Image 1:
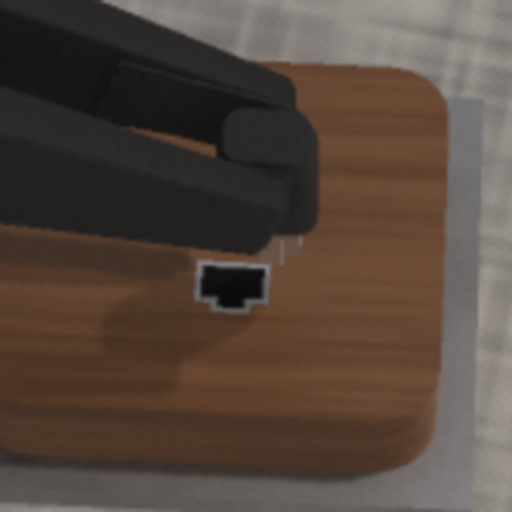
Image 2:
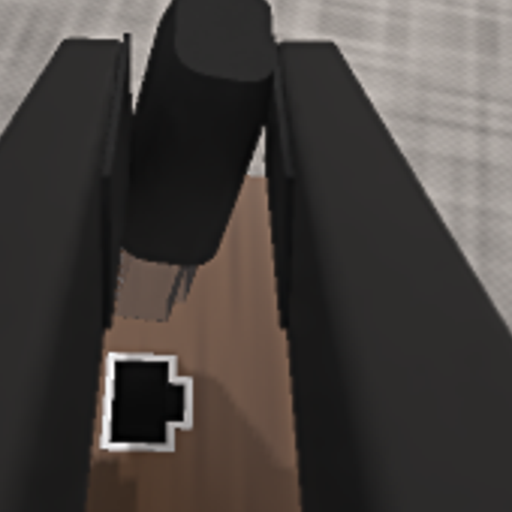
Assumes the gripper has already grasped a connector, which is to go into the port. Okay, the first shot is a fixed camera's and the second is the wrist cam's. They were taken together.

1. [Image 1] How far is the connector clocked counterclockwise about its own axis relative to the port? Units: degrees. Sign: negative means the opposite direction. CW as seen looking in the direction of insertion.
0
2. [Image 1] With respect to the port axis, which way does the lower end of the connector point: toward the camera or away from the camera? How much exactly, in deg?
8° away
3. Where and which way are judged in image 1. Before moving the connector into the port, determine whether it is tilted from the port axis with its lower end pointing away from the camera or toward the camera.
Away
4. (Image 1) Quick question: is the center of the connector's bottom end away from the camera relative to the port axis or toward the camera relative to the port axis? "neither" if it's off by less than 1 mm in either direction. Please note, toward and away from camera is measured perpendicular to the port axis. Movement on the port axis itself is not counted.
neither
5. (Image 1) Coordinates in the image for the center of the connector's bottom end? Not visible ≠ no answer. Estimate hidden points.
(271, 239)
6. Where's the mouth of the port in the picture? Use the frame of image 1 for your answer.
(232, 282)
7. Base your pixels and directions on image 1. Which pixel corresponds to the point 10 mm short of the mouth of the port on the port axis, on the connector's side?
(232, 254)
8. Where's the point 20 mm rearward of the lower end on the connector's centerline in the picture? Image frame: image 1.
(269, 194)
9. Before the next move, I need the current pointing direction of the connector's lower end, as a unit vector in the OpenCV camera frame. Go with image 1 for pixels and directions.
[0.03, 0.40, 0.92]
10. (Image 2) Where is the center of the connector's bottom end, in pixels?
(142, 282)
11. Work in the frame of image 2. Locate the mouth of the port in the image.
(140, 400)
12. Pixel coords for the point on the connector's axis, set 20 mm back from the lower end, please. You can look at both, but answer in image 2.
(176, 178)
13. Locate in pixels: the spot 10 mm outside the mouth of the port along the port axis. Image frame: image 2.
(144, 354)
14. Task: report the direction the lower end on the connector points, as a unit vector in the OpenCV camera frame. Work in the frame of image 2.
[-0.26, 0.76, 0.59]
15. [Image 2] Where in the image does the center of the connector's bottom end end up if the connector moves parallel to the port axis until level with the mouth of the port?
(136, 352)
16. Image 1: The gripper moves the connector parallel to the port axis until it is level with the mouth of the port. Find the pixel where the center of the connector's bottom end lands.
(271, 280)
